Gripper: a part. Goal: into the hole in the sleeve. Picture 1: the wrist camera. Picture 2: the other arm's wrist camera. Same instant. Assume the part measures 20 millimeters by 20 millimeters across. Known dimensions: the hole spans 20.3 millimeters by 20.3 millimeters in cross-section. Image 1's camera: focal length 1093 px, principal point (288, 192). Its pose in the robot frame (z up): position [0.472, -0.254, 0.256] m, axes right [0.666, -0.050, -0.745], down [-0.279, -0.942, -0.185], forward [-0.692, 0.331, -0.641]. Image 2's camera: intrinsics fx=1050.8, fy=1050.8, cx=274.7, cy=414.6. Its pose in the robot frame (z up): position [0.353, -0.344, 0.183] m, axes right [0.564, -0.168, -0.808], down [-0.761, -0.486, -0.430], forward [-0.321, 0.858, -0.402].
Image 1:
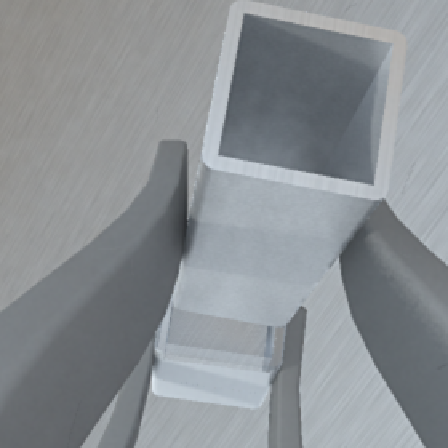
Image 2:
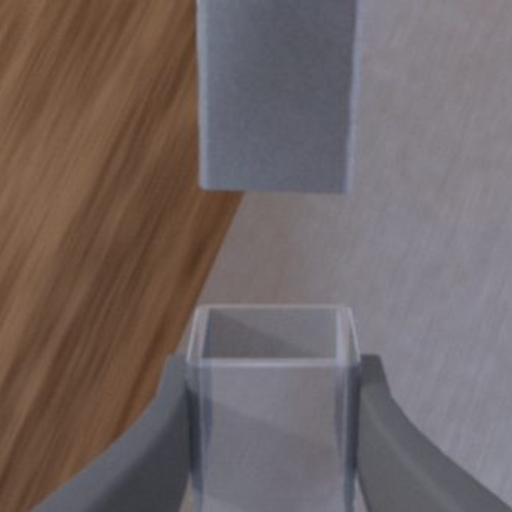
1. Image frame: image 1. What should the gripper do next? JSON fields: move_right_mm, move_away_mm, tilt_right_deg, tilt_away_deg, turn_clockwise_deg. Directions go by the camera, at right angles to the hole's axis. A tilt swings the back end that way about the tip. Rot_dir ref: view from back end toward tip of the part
{"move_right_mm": -0.6, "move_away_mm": 0.9, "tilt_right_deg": -2, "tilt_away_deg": 6, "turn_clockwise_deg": -2}
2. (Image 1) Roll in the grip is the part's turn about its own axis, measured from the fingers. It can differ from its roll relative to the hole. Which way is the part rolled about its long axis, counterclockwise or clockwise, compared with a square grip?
Clockwise
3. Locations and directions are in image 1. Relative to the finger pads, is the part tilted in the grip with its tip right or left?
Left
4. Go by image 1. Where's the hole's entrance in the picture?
(226, 299)
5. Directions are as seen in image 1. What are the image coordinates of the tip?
(239, 262)
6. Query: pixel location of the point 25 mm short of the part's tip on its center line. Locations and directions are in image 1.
(255, 223)
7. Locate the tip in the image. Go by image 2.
(277, 167)
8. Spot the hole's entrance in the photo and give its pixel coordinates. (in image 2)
(273, 331)
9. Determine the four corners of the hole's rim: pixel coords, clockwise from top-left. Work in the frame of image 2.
(209, 308), (337, 308), (345, 358), (201, 358)
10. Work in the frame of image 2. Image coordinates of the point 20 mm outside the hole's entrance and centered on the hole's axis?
(273, 199)
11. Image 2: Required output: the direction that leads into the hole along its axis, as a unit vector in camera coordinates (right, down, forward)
[0.00, 0.90, 0.44]
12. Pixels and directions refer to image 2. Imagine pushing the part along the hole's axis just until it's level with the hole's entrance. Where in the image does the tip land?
(276, 334)
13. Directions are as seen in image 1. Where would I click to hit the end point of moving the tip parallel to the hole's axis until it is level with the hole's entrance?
(227, 305)
